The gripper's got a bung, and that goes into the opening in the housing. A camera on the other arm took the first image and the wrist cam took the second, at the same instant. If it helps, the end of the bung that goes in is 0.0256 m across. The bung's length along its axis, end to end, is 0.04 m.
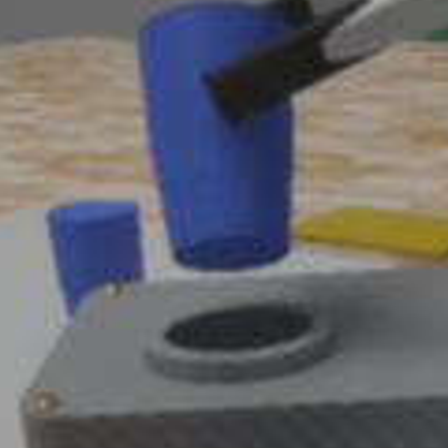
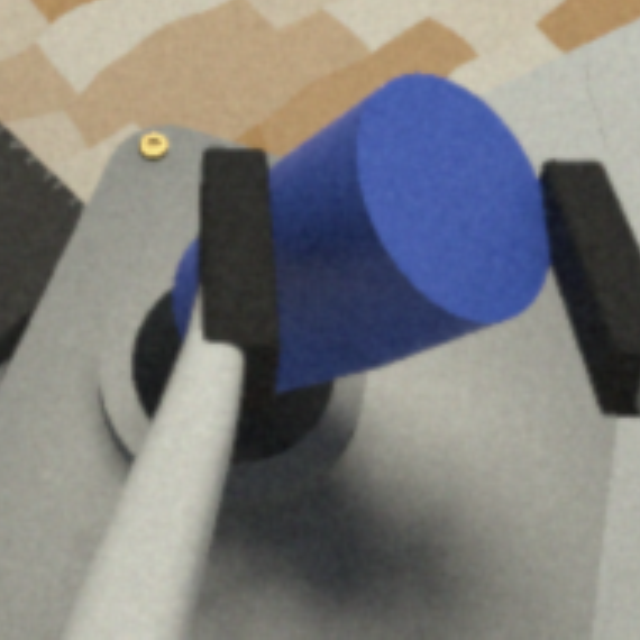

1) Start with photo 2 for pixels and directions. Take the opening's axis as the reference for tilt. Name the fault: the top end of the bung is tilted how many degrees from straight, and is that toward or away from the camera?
4 degrees toward the camera
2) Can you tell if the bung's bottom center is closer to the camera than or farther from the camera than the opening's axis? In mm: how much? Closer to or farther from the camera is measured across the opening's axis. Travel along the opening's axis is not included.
0.0 mm
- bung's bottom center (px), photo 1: (231, 255)
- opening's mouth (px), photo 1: (238, 328)
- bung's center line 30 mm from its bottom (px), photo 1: (218, 91)
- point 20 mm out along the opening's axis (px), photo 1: (228, 216)
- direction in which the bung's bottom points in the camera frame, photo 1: [0.09, 0.98, -0.15]
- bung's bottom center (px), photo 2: (243, 308)
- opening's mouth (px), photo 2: (234, 361)
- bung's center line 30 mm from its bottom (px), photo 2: (398, 224)
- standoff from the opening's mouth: 13.2 mm
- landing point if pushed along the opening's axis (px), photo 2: (235, 361)
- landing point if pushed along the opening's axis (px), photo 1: (238, 328)
